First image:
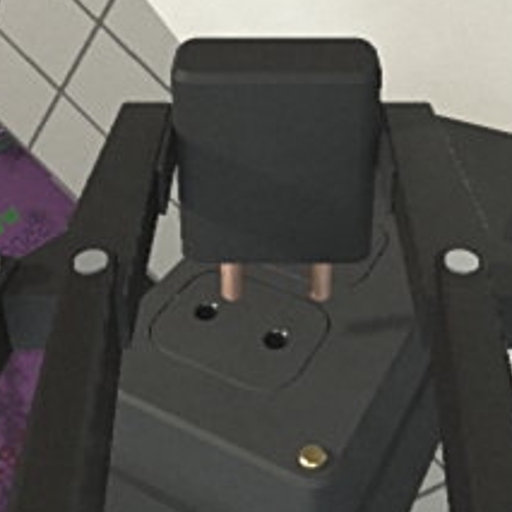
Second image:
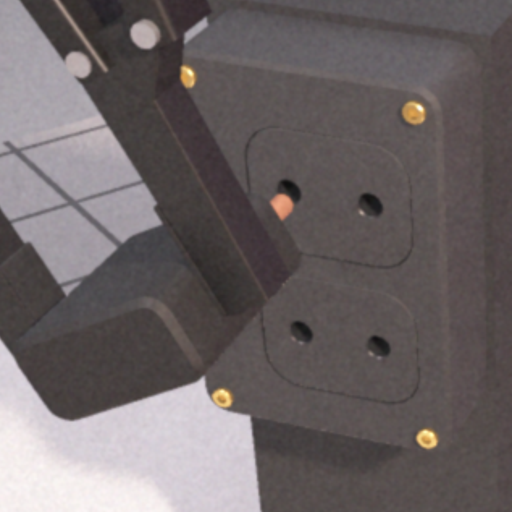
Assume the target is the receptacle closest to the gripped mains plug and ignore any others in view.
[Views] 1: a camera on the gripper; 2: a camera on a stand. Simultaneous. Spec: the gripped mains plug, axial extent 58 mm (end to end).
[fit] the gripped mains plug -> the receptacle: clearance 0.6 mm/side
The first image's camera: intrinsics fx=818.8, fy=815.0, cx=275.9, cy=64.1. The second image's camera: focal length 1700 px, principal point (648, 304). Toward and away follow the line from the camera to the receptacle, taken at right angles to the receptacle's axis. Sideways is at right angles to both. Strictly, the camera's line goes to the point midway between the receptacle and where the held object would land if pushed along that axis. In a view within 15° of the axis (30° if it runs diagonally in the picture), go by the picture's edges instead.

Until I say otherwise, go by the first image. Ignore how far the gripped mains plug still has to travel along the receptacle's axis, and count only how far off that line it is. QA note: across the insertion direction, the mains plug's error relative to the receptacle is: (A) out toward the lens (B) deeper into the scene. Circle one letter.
A

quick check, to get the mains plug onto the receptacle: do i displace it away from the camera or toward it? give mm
away from the camera, 7.4 mm

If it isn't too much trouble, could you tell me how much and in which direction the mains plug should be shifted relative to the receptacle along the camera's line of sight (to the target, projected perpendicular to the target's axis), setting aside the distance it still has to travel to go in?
7.4 mm away from the camera

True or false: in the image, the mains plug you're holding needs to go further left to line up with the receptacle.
True

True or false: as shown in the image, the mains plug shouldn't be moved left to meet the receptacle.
False

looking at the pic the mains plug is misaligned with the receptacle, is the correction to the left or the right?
to the left

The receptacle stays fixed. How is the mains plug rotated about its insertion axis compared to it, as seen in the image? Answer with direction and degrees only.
counterclockwise 29 degrees

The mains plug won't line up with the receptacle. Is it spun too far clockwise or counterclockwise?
It's spun 29° too far counterclockwise.
